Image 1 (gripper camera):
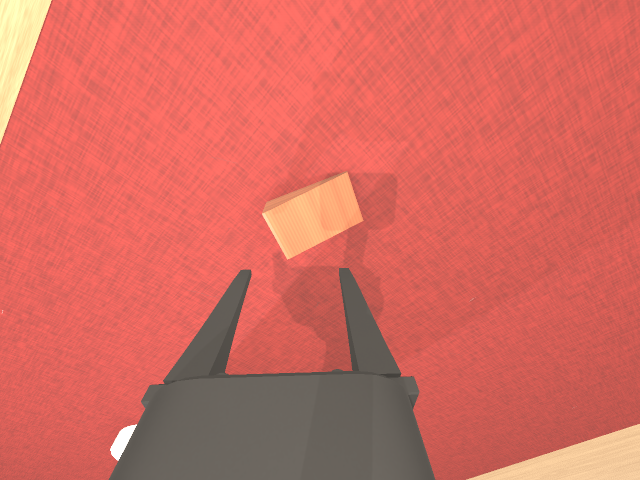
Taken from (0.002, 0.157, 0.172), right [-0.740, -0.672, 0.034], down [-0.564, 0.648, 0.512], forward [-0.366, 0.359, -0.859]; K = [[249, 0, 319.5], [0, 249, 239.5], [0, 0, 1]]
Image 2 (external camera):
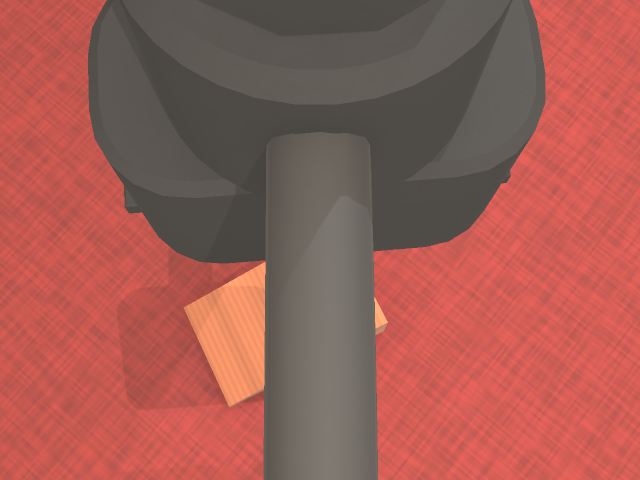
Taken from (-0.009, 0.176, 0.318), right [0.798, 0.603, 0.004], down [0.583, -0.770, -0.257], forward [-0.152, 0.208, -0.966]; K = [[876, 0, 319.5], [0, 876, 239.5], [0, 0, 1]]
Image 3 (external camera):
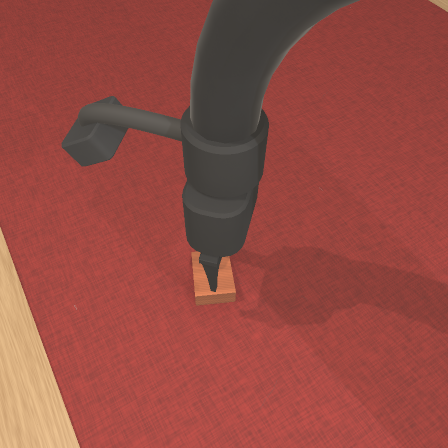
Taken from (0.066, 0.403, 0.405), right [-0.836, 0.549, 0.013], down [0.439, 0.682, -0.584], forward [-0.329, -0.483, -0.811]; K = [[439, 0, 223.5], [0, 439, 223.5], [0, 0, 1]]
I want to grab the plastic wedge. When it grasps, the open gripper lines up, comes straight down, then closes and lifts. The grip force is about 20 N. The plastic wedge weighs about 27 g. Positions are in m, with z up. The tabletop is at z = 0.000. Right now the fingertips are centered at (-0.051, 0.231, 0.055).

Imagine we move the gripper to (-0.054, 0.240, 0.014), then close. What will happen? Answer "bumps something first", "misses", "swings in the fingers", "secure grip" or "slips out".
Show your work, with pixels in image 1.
Open fingertips: (260, 246) and (328, 245)
Their height above the table: 0.014 m
Way in: clear.
The fingers overlap it by 0.007 m from their tips.
They meet a corner or a slope.
That's too steep for friction to hold.
Answer: slips out

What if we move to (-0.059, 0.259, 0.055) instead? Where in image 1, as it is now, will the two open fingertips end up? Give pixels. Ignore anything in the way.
(237, 305) and (317, 303)

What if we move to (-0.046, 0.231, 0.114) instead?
(210, 362) and (346, 358)

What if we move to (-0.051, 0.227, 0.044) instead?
(259, 255) and (341, 254)

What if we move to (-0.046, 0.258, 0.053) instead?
(220, 291) and (302, 289)

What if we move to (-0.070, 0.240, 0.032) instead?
(273, 272) and (345, 271)

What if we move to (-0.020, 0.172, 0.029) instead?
(276, 146) and (369, 146)

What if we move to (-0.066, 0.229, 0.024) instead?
(279, 253) and (351, 252)

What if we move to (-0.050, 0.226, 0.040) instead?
(260, 250) and (341, 249)
